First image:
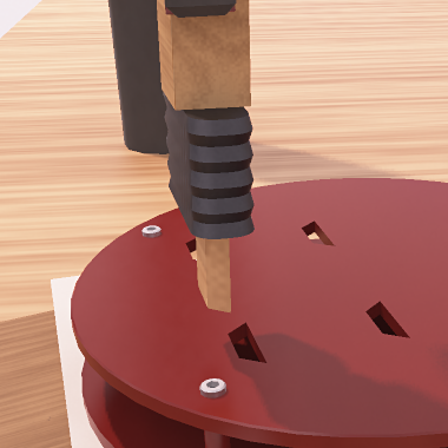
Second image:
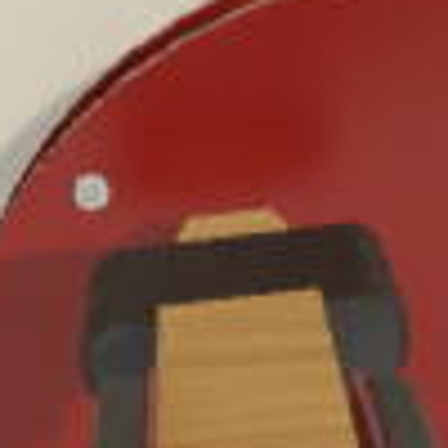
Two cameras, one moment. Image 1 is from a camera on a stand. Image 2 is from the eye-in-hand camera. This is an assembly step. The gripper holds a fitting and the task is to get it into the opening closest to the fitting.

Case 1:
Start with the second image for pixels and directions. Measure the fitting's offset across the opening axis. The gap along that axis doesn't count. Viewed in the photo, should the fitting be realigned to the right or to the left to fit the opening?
Left
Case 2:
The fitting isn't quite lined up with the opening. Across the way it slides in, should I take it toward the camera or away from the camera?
away
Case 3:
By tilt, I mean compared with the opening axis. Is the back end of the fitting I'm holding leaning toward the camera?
No.
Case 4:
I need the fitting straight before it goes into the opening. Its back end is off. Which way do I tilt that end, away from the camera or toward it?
Toward the camera.
